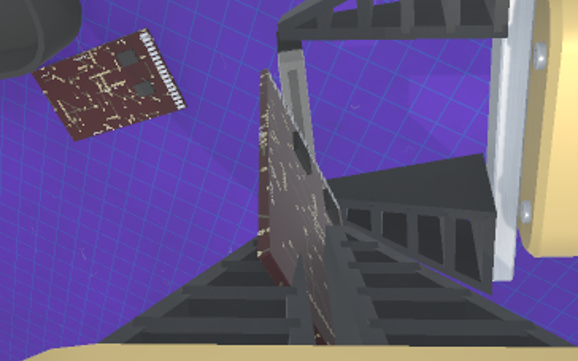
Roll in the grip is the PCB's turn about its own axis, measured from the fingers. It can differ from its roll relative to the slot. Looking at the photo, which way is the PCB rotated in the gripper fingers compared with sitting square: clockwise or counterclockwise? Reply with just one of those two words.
counterclockwise
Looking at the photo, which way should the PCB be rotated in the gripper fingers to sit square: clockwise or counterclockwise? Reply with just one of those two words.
clockwise
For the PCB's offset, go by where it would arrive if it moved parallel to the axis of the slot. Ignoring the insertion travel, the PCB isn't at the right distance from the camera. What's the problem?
It's too close to the camera.
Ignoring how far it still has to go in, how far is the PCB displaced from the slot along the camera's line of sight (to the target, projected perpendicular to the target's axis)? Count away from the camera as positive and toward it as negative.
-3 mm
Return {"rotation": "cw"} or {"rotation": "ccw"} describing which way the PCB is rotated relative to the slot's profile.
{"rotation": "ccw"}
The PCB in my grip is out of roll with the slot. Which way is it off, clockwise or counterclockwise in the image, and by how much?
Counterclockwise, by 19°.
